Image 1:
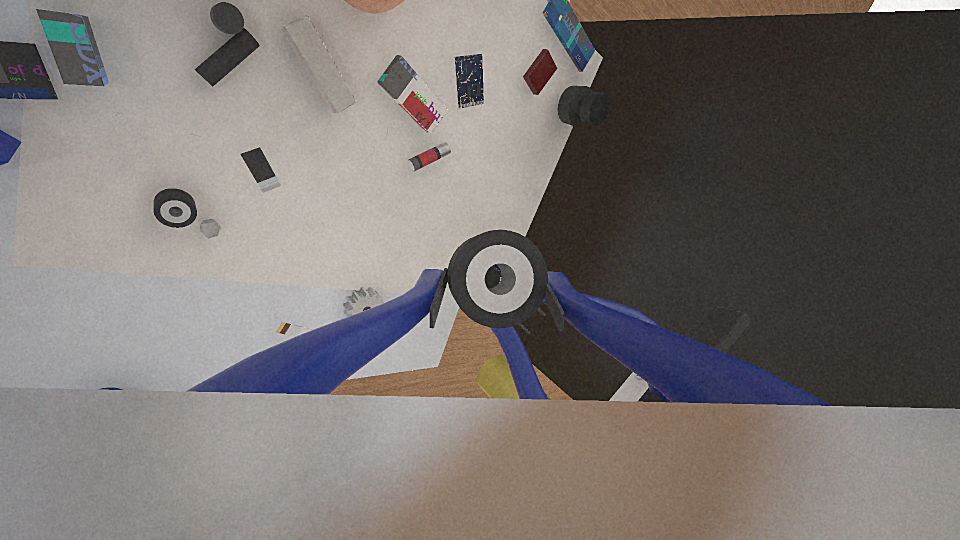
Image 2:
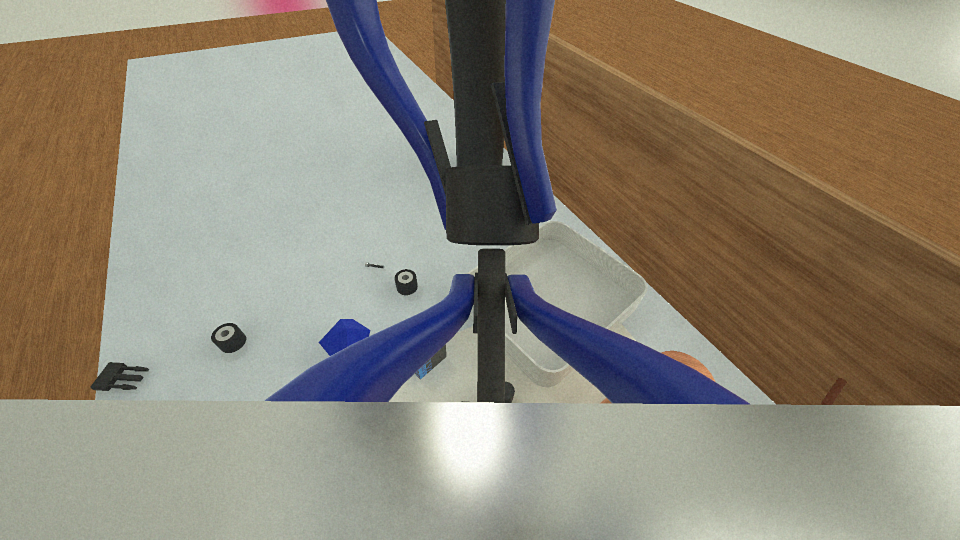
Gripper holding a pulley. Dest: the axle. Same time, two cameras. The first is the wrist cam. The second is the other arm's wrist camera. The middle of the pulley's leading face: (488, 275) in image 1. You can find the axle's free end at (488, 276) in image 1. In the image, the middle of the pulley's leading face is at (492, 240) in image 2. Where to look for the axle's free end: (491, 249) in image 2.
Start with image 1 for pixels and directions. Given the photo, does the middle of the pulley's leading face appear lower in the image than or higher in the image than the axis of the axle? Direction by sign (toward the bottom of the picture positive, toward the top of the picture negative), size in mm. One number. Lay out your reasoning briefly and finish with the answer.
Leading end at (488, 275), axle at (488, 276)
Gap along the axis ≈ 2.5 mm
Pushed straight on, it lands at (488, 275)
Its miss has a component of 0.9 px toward the top of the picture
Scale that way ≈ 2.98 px/mm
Offset = 0.9 / 2.98 = 0.3 mm
=> -0.3
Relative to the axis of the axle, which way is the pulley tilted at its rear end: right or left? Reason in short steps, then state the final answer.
Leading end at (488, 275)
20 mm back along its center line: (500, 279)
If it were straight, that would be at (490, 269)
The difference has a component of 10.0 px right
At about 3.64 px/mm, that's 10.0 / 3.64 = 2.7 mm
Its rear end leans asin(2.7 / 20) = 8° that way, so its leading end points left
=> Right
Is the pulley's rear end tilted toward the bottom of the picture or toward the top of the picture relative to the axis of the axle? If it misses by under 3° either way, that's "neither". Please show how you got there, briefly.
Leading end at (488, 275)
20 mm back along its center line: (500, 279)
If it were straight, that would be at (490, 269)
The difference has a component of 9.1 px toward the bottom of the picture
At about 3.63 px/mm, that's 9.1 / 3.63 = 2.5 mm
Its rear end leans asin(2.5 / 20) = 7° that way, so its leading end points toward the top of the picture
=> Down
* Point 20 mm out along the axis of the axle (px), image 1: (490, 271)
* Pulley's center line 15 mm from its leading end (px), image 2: (492, 188)
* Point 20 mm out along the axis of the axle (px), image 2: (492, 181)
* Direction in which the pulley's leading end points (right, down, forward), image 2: [0.00, 0.98, 0.18]
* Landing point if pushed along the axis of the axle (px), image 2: (492, 249)
